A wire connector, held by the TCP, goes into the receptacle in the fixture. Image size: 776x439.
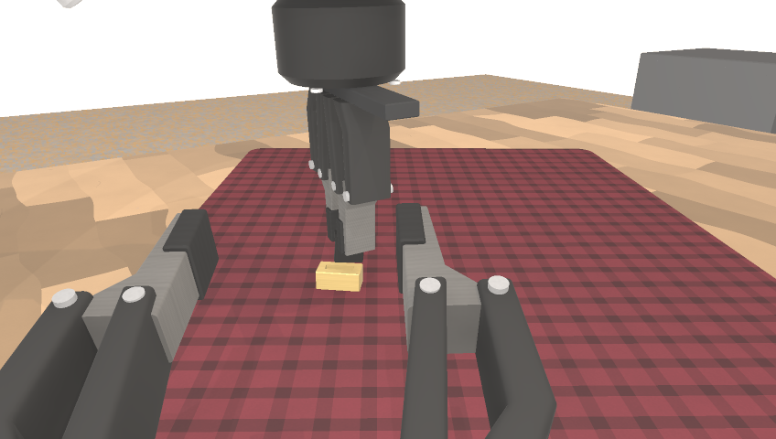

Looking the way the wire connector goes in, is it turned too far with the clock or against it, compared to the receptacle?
Against it
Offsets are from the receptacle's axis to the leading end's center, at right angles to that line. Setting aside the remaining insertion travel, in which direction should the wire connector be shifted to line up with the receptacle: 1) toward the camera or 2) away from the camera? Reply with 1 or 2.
2
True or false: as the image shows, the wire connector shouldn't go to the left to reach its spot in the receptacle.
False
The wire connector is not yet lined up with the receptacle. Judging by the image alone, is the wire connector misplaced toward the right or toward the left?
Toward the right
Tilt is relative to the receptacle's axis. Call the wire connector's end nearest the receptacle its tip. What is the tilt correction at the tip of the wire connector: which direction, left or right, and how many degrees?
Right, 5°
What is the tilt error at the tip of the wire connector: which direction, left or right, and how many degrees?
Left, 5°
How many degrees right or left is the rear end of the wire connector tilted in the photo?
5° right.
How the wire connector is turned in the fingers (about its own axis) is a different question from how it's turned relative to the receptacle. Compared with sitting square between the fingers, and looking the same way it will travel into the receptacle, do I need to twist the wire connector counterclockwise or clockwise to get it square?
counterclockwise
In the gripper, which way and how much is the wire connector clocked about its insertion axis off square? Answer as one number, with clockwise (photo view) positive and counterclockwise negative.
17°
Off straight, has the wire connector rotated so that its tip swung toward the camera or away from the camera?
Away from the camera
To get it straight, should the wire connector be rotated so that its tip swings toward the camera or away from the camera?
Toward the camera
